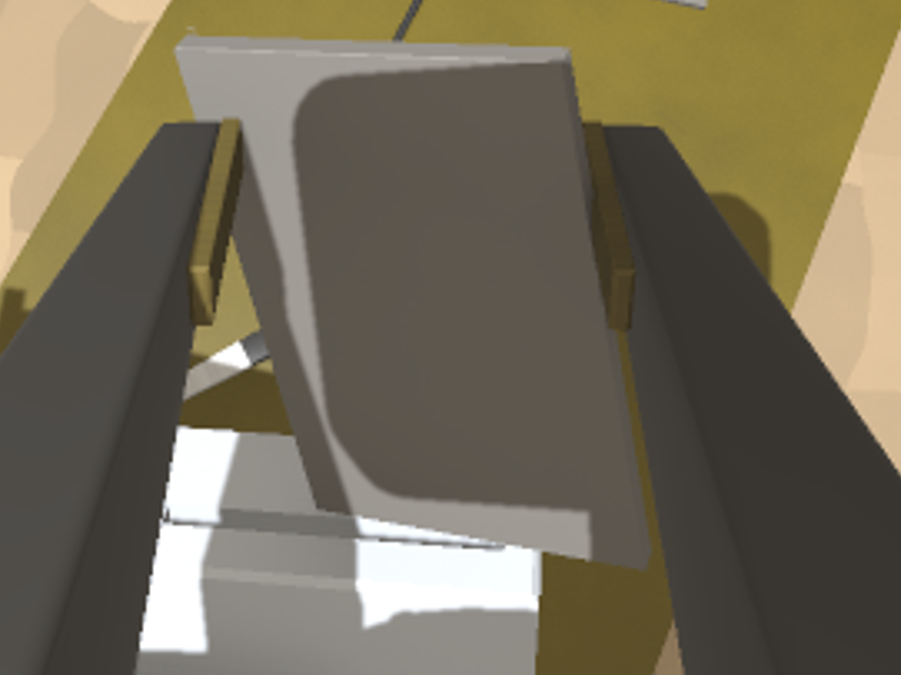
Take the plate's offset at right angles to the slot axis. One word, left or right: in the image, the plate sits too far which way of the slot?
right

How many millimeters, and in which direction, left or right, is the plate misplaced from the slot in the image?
19.1 mm, right

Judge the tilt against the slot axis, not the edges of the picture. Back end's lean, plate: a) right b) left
b

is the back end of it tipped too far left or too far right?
left

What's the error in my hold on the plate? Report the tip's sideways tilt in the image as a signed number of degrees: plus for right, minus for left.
10.9°

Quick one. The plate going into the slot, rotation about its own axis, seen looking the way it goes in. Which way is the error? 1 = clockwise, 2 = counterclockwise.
1

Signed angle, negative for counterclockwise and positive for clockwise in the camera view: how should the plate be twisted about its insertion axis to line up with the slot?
-16.4°

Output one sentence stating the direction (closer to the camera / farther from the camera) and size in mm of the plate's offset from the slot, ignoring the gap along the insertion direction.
The plate is 4.4 mm closer to the camera.

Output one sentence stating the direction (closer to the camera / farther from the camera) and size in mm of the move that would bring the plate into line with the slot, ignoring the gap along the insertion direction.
Move it 4.4 mm farther from the camera.

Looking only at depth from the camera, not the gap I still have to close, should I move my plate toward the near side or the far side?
Toward the far side.

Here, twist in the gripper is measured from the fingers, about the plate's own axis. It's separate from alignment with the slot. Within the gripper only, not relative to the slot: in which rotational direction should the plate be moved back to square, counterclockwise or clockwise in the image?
Counterclockwise
